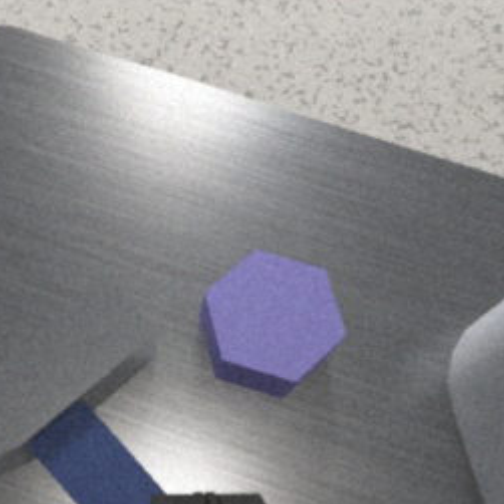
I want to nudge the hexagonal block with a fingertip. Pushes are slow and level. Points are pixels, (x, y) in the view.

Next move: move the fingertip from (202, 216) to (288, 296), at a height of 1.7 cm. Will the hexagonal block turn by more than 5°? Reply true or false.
true
